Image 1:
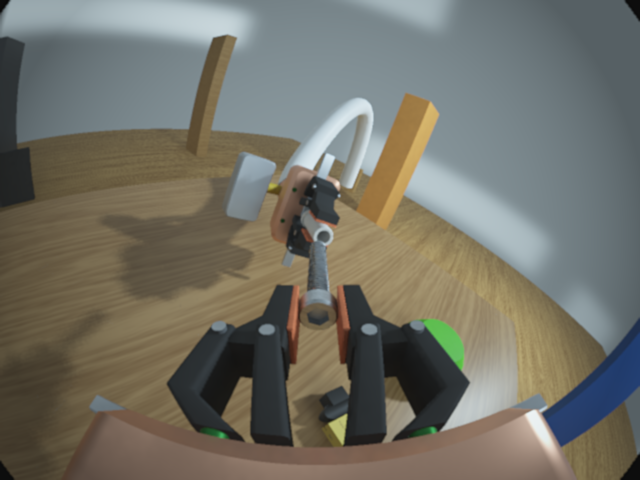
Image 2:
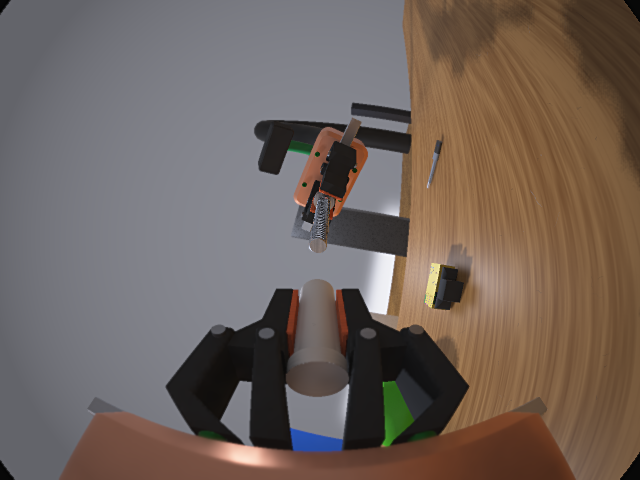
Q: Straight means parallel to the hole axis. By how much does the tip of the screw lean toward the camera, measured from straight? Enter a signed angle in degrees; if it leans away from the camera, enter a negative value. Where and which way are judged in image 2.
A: -12.0°

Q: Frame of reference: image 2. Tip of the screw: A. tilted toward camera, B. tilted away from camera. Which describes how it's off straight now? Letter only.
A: B

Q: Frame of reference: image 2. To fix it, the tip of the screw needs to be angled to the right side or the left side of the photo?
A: It needs to be angled to the right side.

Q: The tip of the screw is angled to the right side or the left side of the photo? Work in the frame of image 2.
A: It is angled to the left side.

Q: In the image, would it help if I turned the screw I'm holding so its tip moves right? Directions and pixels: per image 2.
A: Yes

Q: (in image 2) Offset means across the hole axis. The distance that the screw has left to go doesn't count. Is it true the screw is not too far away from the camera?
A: Yes

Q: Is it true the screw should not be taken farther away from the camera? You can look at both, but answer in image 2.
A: No
